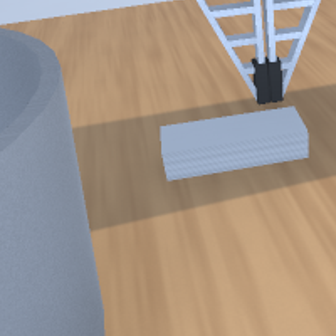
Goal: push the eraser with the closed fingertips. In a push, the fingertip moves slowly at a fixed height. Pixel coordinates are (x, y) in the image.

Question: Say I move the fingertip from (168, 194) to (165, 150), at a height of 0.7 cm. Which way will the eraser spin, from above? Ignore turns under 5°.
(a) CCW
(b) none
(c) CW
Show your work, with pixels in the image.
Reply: In the image, it goes mostly up.
The center of mass is at (233, 141).
The push's line passes left of the center of mass.
Pushing up, left of the center of mass, turns it clockwise.
Answer: c
